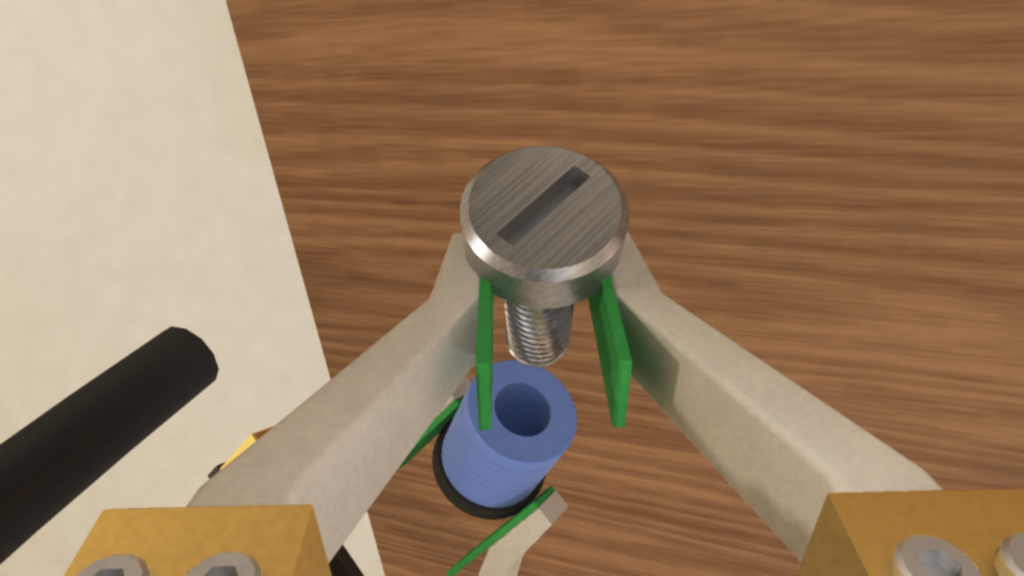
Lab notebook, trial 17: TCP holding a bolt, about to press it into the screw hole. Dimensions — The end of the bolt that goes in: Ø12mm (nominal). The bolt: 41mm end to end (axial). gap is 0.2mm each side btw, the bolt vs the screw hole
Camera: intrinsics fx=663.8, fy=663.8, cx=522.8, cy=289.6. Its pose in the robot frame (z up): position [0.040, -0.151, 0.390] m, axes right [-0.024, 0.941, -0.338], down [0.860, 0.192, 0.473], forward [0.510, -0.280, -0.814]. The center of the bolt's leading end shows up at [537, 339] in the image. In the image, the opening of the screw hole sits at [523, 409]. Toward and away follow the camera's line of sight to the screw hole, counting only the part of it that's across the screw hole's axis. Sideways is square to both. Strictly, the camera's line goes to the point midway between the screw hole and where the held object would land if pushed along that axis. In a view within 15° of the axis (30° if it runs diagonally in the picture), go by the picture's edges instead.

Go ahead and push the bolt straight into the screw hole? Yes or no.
No. Tilt the bolt's back end 11.0° to the right and 15.6° further from the camera, pivoting on its tip. Move the bolt 4.7 mm to the right and 1.1 mm nearer to the camera. Then push it straight in.

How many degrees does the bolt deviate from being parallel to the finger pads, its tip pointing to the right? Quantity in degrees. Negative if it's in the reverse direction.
0.3

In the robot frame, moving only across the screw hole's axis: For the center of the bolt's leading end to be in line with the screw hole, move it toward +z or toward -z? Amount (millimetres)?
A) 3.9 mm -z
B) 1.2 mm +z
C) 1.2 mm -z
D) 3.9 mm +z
B

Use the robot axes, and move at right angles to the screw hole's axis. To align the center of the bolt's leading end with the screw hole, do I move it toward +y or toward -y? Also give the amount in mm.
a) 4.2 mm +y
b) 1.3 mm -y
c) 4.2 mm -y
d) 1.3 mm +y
a

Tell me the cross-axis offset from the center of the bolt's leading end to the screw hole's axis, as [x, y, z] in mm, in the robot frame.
[2.0, 4.2, 1.2]

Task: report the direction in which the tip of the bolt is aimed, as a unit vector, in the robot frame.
[0.87, -0.15, -0.46]
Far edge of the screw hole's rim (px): [535, 387]
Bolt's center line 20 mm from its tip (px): [540, 284]
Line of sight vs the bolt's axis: 25.9°
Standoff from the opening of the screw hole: 20.8 mm
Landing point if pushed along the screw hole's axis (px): [506, 393]
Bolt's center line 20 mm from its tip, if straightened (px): [575, 273]
